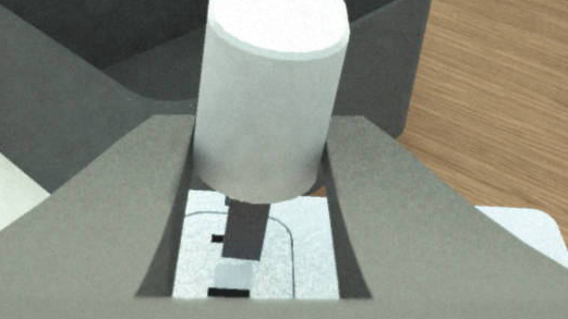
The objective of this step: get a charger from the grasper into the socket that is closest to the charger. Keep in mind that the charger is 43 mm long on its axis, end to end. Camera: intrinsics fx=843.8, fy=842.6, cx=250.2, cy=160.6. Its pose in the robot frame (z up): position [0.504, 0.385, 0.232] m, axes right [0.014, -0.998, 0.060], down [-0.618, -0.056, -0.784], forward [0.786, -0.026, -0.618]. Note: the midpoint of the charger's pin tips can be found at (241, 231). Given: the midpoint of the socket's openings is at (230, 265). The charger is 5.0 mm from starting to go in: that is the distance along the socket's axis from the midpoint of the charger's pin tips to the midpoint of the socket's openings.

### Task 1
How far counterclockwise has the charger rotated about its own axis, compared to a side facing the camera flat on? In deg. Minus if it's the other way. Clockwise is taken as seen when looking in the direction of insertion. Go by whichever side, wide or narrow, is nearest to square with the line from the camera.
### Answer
5

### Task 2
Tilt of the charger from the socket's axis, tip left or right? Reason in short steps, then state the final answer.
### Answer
Tip at (241, 231)
30 mm back along its center line: (266, 82)
If it were straight, that would be at (252, 81)
The difference has a component of 14.2 px right
At about 6.81 px/mm, that's 14.2 / 6.81 = 2.1 mm
Its upper end leans asin(2.1 / 30) = 4° that way, so its tip points left
Final answer: left

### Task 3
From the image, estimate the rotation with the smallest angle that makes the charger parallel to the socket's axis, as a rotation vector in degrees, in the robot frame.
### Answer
[-4, 0, 0]

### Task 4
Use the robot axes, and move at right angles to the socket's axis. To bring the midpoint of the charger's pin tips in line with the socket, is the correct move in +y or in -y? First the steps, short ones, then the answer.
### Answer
Move right ≈ -1.5 mm, along [-0.02, -1.00, 0.00]
Move away from the camera ≈ -3.3 mm, along [1.00, -0.02, 0.00]
y: -1.5 × -1.0 + -3.3 × -0.02 = 1.6 mm
Final answer: +y

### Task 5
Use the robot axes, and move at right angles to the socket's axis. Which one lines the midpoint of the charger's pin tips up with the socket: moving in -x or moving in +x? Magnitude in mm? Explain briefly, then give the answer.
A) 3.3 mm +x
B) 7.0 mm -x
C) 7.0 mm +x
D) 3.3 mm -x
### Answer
Move right ≈ -1.5 mm, along [-0.02, -1.00, 0.00]
Move away from the camera ≈ -3.3 mm, along [1.00, -0.02, 0.00]
x: -1.5 × -0.02 + -3.3 × 1.0 = -3.3 mm
Final answer: D

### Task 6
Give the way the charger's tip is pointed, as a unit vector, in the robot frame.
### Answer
[0.00, 0.07, -1.00]

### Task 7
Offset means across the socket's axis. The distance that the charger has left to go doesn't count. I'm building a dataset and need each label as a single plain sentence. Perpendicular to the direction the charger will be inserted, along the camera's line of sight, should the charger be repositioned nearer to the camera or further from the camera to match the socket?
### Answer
It should be repositioned nearer to the camera.

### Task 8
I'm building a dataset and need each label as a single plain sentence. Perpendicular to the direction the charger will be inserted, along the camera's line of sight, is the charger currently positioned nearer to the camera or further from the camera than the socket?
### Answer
It is positioned further from the camera.

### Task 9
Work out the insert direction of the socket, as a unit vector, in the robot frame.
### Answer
[0.00, 0.00, -1.00]
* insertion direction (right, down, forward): [-0.06, 0.78, 0.62]
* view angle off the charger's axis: 47 degrees
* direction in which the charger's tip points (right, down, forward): [-0.13, 0.78, 0.61]
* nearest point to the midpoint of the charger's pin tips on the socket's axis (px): (231, 244)
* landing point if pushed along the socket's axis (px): (239, 252)
